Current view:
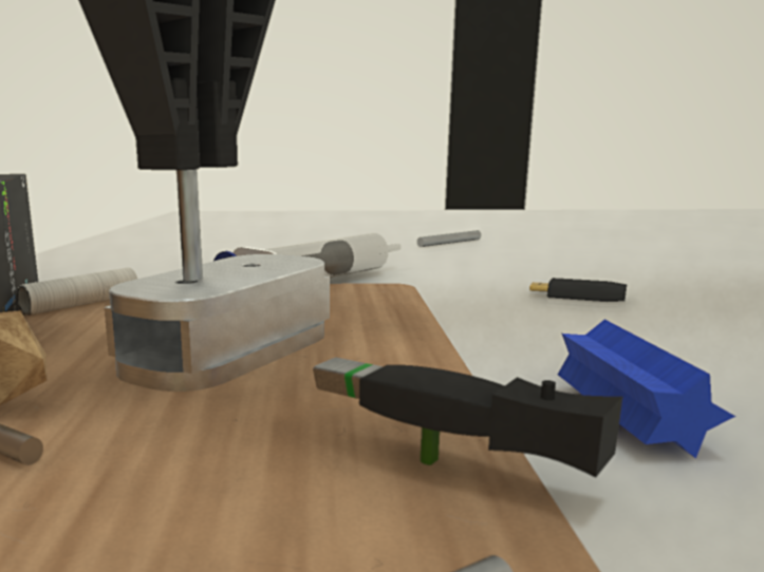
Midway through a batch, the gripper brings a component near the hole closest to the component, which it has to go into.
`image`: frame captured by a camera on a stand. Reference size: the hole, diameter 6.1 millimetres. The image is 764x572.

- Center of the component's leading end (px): (193, 279)
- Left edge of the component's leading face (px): (182, 279)
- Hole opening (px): (186, 281)
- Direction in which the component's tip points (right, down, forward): [0.04, 0.96, 0.27]
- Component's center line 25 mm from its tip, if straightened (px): (188, 190)

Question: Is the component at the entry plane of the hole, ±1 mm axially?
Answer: Yes
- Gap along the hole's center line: 0 mm
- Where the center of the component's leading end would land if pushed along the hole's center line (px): (193, 279)

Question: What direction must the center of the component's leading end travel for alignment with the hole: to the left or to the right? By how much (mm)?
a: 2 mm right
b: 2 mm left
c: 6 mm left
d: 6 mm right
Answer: b
